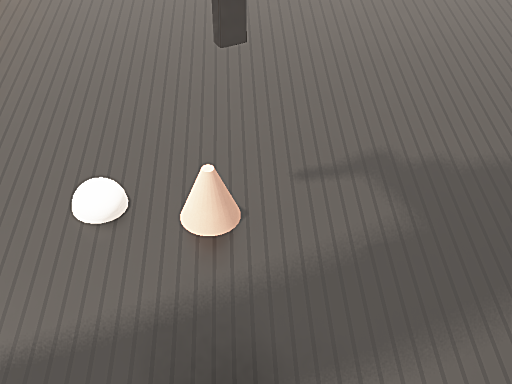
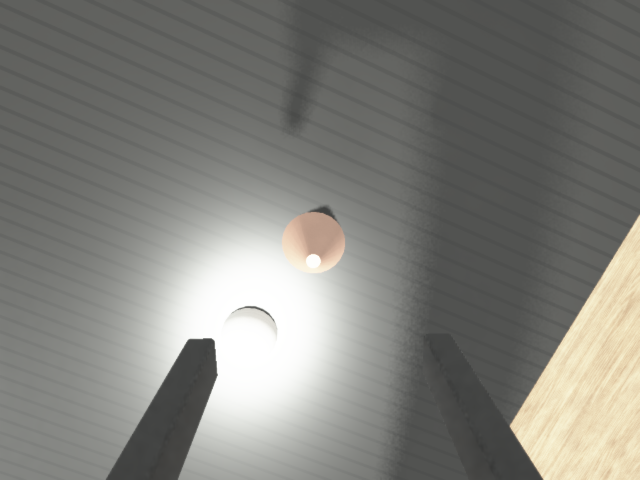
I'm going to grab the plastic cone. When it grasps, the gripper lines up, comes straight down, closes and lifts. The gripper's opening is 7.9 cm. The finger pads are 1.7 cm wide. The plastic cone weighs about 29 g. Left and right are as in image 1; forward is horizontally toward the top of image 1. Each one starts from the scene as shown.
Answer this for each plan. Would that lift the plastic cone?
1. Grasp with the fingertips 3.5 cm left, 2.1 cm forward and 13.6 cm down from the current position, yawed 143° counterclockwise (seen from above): No.
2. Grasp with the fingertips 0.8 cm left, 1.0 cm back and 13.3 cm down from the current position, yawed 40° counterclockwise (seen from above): No.
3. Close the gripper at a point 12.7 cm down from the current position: Yes.
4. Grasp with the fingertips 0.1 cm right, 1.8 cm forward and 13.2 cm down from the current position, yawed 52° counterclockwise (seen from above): No.
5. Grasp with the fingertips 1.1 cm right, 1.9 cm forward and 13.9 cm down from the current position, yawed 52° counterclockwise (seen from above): No.
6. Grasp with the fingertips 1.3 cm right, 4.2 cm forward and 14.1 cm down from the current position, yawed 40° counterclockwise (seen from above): No.
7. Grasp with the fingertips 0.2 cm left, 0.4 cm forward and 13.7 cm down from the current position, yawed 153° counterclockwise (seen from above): Yes.
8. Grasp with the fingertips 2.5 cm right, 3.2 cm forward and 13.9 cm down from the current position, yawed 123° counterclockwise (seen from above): No.
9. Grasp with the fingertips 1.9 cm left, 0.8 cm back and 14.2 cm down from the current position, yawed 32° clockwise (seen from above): No.
